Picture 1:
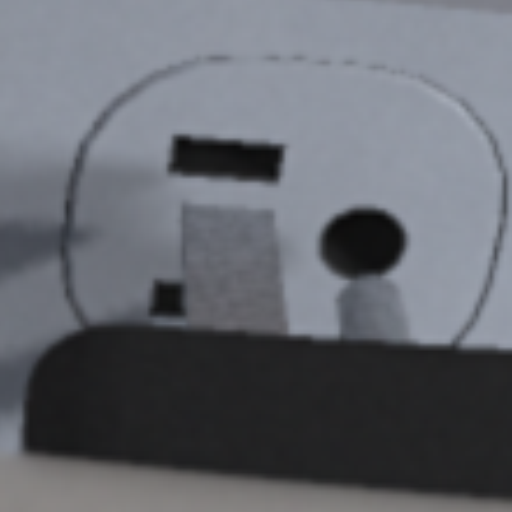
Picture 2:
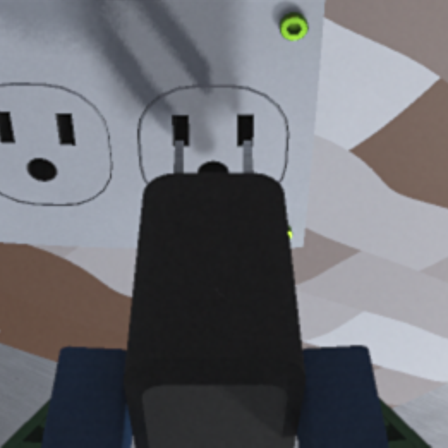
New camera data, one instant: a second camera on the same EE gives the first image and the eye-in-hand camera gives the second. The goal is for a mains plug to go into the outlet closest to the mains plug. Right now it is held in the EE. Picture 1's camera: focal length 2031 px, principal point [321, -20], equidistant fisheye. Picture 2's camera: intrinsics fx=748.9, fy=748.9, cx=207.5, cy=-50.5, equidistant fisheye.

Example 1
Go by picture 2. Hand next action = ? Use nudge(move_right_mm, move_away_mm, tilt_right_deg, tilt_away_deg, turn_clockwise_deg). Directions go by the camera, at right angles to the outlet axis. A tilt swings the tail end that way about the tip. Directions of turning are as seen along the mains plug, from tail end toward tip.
nudge(0.0, 0.3, 0, 0, 0)

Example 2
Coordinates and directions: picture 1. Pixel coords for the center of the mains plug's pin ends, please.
[287, 293]

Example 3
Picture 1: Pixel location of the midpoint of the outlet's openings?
[284, 238]

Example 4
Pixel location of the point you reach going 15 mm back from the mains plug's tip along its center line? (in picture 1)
[304, 425]

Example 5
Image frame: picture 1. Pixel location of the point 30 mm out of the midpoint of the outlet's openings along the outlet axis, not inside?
[318, 505]

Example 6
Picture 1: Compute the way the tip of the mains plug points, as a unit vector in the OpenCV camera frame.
[-0.09, -0.44, 0.89]

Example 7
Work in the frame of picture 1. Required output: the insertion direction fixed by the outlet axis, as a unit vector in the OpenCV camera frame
[-0.08, -0.44, 0.89]

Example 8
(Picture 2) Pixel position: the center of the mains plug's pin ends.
[213, 172]

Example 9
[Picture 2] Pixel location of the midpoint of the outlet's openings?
[213, 151]

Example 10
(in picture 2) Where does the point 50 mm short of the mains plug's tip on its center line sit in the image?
[214, 392]

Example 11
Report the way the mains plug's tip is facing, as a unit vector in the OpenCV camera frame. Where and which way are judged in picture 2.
[0.00, -0.41, 0.91]

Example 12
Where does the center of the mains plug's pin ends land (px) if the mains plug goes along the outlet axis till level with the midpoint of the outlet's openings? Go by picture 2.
[213, 149]

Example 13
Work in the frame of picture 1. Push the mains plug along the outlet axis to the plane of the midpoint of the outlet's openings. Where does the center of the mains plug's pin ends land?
[280, 237]
